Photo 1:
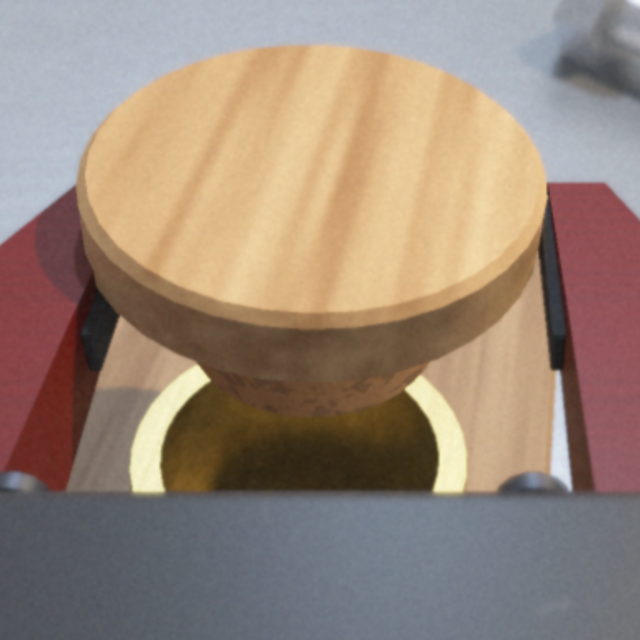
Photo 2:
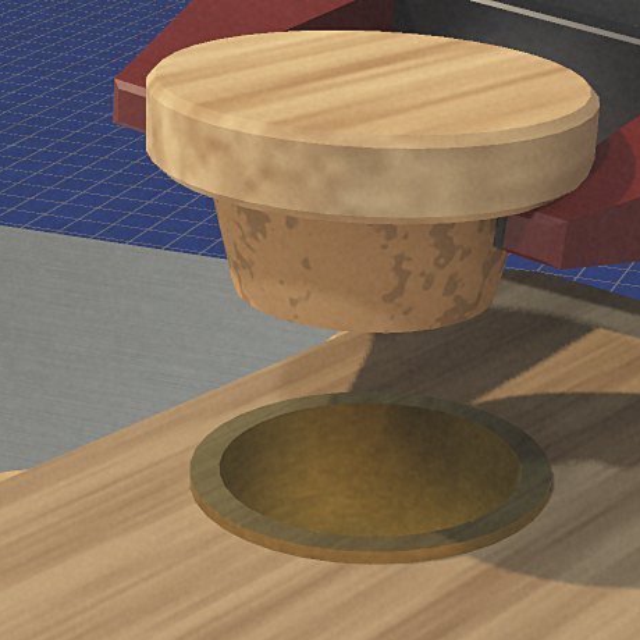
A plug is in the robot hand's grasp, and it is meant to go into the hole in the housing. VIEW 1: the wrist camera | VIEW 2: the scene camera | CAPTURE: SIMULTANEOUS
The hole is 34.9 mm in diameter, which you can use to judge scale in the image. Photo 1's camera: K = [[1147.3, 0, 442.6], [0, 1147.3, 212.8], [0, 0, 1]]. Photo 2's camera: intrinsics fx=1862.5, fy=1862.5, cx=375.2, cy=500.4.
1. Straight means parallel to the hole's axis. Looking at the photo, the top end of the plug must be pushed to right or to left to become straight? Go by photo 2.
left
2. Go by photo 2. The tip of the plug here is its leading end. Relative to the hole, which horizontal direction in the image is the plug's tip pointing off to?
Left
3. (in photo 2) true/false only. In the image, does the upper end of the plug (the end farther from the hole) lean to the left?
false
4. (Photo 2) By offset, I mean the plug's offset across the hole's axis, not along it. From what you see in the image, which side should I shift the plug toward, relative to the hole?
The right
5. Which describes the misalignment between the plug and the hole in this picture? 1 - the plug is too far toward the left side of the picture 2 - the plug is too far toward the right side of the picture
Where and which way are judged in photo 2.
1
